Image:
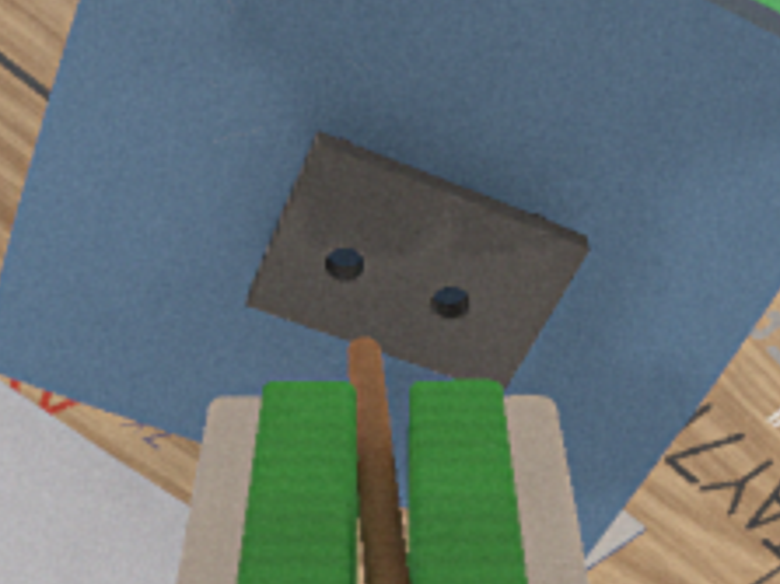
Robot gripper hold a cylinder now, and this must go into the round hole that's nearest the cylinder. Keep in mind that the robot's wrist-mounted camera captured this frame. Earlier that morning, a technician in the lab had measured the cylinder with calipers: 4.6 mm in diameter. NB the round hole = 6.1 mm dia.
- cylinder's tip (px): (364, 351)
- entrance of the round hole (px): (344, 265)
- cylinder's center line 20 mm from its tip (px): (372, 434)
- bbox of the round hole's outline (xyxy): [324, 248, 364, 282]
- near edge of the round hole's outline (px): (345, 248)
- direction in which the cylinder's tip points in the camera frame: [-0.07, -0.47, 0.88]
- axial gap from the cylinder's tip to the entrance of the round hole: 25.2 mm
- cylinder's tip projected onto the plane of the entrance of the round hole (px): (366, 254)
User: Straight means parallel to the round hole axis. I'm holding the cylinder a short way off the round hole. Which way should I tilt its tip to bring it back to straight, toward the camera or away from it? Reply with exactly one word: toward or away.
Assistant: toward
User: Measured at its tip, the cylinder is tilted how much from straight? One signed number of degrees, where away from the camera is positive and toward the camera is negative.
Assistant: +6°
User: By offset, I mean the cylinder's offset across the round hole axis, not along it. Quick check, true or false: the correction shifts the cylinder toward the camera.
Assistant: False
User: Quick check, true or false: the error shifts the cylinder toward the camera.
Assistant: True
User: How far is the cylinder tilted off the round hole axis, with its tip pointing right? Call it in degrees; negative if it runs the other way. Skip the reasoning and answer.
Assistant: -3
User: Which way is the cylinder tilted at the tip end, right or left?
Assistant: Left
